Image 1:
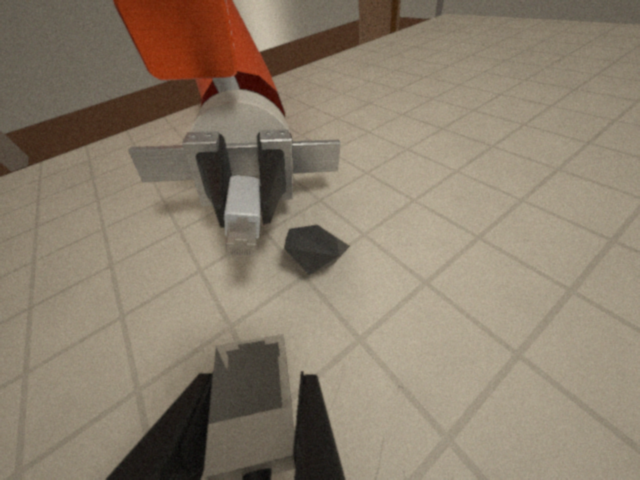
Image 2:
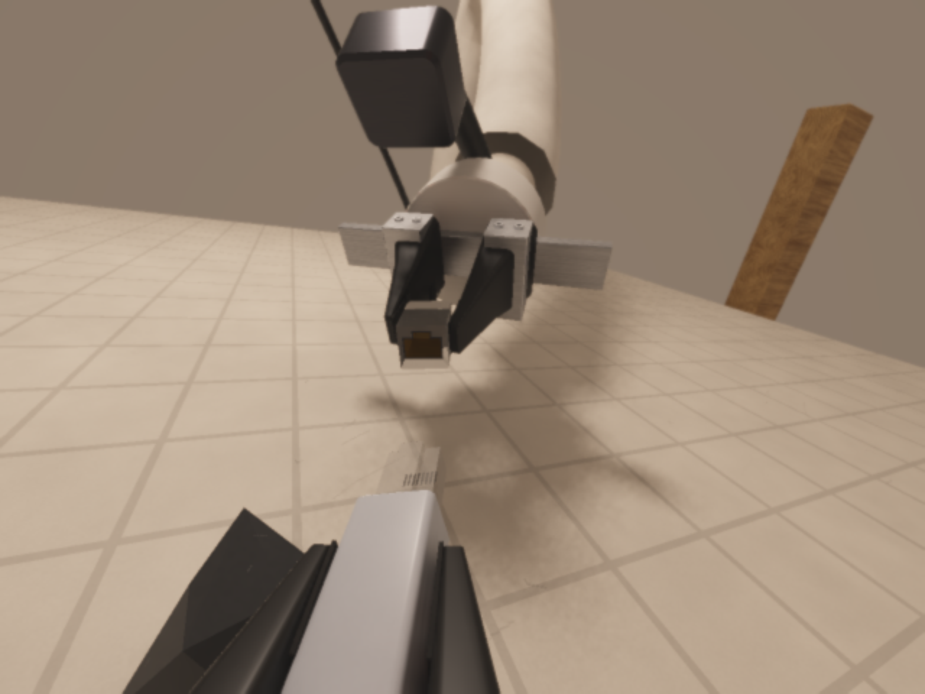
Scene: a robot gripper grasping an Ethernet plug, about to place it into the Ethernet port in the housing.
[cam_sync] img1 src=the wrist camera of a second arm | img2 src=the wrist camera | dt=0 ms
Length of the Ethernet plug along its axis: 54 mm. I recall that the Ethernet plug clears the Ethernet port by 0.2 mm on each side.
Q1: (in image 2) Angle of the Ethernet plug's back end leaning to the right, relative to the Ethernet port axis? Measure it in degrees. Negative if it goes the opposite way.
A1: -1
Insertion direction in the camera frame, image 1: [0.21, 0.65, -0.73]
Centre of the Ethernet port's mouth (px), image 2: (422, 348)
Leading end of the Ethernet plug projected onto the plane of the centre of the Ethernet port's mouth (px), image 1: (238, 365)
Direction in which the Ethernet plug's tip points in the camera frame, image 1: [0.18, 0.65, -0.74]

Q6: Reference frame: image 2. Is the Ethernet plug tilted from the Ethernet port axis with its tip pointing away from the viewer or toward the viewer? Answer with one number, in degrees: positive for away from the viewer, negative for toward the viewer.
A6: -1
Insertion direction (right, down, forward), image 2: [0.04, -0.45, 0.89]
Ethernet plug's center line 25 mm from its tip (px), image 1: (243, 214)
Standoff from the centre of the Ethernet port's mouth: 46.1 mm
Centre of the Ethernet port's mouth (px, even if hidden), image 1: (254, 354)
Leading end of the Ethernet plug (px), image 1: (240, 250)
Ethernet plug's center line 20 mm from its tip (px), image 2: (398, 542)
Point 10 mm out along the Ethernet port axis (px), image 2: (418, 363)
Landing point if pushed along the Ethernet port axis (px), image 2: (438, 360)
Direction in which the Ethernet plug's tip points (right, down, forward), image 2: [0.07, -0.45, 0.89]

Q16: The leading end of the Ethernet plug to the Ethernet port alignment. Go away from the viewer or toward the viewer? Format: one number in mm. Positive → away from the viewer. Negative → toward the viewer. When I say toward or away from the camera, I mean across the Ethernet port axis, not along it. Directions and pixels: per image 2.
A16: -3.1
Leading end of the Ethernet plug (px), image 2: (418, 460)
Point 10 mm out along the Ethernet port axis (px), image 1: (253, 320)

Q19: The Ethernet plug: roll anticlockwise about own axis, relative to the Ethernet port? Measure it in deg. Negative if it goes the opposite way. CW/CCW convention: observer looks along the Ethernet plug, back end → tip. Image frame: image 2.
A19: 9

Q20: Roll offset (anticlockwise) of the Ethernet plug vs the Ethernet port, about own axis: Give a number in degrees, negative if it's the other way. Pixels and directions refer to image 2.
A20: 9
